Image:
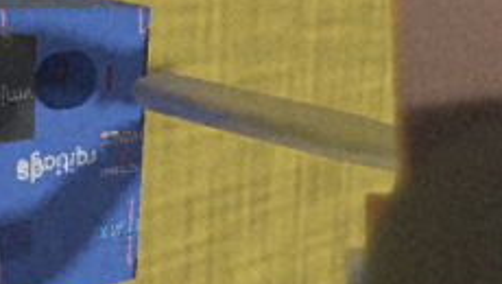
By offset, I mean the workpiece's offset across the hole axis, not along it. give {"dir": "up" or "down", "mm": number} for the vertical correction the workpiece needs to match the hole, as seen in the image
{"dir": "down", "mm": 2.8}
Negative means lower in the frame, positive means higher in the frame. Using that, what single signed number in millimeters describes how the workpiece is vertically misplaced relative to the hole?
+2.8 mm
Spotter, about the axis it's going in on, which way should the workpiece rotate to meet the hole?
Clockwise
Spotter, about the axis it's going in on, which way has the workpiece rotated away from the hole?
Counterclockwise
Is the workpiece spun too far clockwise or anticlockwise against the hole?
anticlockwise
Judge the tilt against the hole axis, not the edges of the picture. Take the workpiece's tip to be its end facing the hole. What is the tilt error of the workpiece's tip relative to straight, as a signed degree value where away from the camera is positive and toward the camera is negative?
+2°
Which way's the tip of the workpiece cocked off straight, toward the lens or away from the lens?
Away
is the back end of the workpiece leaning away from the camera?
no
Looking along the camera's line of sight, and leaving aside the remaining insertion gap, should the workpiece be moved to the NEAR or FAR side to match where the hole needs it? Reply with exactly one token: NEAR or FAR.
NEAR
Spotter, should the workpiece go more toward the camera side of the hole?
Yes
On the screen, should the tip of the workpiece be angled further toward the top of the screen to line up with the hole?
Yes
